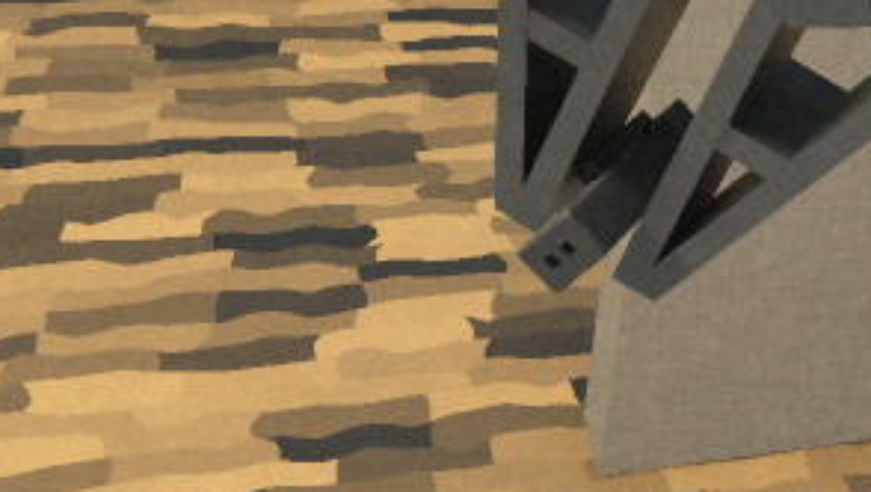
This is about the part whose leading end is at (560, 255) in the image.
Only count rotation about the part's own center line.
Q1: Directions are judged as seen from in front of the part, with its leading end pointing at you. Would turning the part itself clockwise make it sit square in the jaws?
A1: no
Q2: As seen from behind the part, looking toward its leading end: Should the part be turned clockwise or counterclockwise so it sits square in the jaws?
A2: clockwise
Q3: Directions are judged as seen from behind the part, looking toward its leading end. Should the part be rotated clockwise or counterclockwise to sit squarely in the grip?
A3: clockwise
